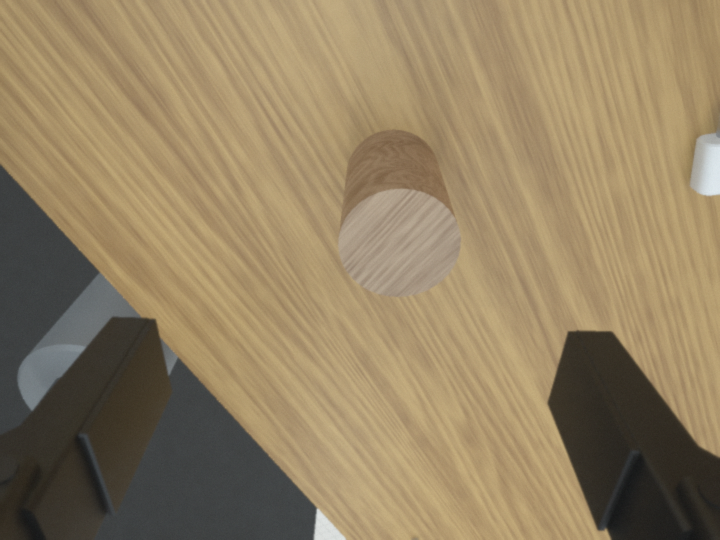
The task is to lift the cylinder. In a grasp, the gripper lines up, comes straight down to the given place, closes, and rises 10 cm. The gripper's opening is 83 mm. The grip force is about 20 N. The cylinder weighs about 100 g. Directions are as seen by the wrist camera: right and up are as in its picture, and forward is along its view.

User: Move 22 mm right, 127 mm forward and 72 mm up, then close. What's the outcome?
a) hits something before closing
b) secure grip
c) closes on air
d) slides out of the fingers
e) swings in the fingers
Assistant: d

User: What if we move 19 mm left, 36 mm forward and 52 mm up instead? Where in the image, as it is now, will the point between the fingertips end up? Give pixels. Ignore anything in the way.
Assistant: (293, 155)

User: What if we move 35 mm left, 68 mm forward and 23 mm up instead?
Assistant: (258, 259)
